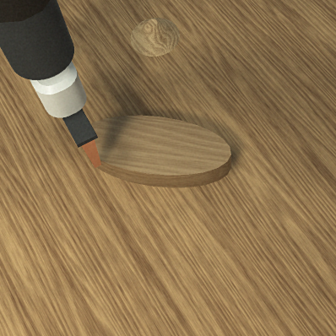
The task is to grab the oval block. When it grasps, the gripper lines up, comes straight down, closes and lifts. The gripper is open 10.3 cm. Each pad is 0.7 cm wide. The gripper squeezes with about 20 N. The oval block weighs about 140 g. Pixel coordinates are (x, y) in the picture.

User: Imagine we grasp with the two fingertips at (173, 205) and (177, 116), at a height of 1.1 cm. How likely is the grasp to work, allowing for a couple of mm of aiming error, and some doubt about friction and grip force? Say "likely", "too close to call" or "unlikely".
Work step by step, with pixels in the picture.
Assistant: Way in: clear.
The fingers overlap it by 1.9 cm from their tips.
Width at the pads: 6.3 cm
Once gripped, the pads press on it about 5° from head-on.
Weight: about 140 g
Center of mass: (155, 151), 2.0 cm horizontally from the middle of where it's gripped
The pads can hold that.
Answer: likely
